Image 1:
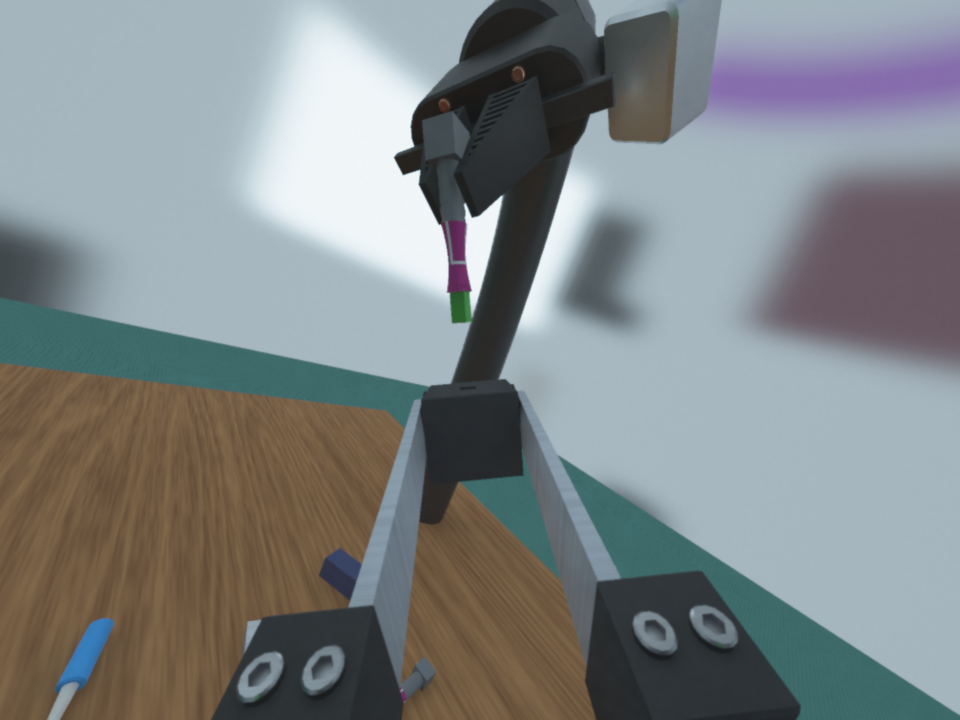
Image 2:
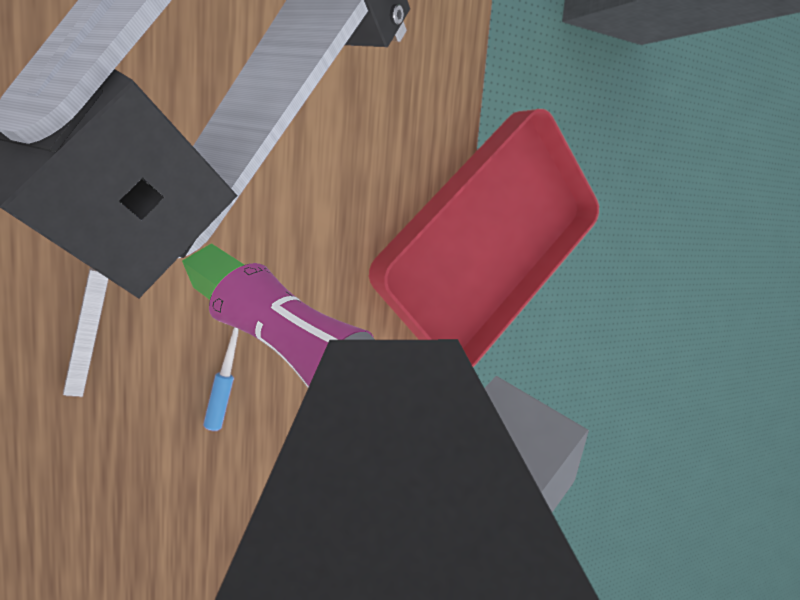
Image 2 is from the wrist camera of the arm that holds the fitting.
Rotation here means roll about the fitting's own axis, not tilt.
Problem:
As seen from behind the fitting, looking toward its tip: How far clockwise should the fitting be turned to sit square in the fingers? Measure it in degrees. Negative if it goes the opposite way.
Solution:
+7
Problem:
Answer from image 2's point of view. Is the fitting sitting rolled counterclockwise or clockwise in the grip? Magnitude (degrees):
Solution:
counterclockwise, 7°
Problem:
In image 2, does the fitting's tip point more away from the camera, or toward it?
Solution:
away
